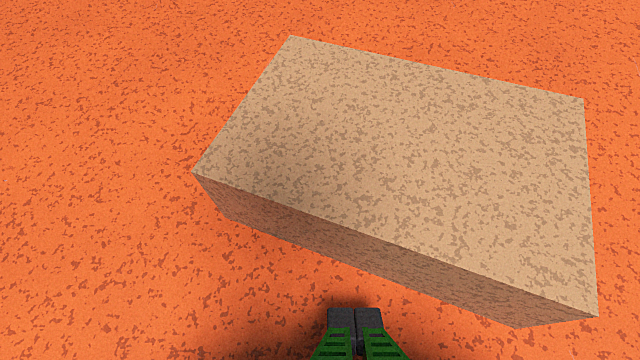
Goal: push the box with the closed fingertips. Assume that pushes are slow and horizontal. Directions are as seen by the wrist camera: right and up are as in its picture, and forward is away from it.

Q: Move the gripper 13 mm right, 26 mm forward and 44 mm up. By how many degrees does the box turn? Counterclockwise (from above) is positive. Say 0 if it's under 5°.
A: 0

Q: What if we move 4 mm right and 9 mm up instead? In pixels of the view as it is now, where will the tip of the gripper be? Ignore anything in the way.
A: (364, 292)
